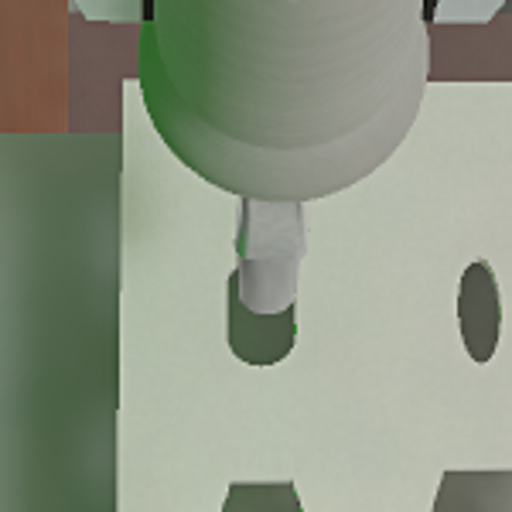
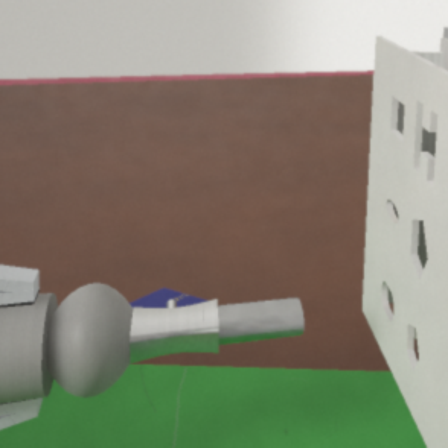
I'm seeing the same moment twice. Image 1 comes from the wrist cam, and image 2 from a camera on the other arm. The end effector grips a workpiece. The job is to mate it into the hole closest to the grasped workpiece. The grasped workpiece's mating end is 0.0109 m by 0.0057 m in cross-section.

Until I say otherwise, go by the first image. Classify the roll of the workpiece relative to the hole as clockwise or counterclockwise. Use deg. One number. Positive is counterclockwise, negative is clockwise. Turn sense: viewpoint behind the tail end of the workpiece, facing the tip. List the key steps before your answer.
Across its tip, its midline runs from [239, 260] to [296, 263]
Matched to the hole, that would run from [239, 262] to [296, 262]
So it's rolled about 3° clockwise
So: -3
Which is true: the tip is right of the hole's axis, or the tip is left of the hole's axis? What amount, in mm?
Right, 0.4 mm
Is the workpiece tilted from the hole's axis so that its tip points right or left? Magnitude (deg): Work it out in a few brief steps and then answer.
Tip at [268, 262]
30 mm back along its center line: [278, 121]
If it were straight, that would be at [278, 121]
The difference has a component of 0.0 px right
At about 12.37 px/mm, that's 0.0 / 12.37 = 0.0 mm
Its tail end leans asin(0.0 / 30) = 0° that way
So: 0°
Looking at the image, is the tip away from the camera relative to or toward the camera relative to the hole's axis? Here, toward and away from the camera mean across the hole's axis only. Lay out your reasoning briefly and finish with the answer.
The first image: tip at [268, 262], hole at [261, 309]
The second image: tip at [300, 315], hole at [387, 300]
Let g be the gap along the axis, d the offset away from the first image's camera, and s the offset to the right in the first image
s ≈ 0.4 mm
In the first image it looks 4.4 mm out along the axis: 0.36 g + 0.93 d = 4.4
In the second image it looks 19.4 mm out along the axis: 0.97 g + 0.2 d - 0.12 s = 19.4
Solving: g = 20.7 mm, d = -3.3 mm
So: Toward
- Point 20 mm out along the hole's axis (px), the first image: [266, 233]
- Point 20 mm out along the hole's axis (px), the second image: [301, 310]
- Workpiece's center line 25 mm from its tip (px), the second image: [178, 329]
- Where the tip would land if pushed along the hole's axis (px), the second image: [390, 305]
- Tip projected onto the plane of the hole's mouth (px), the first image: [262, 338]
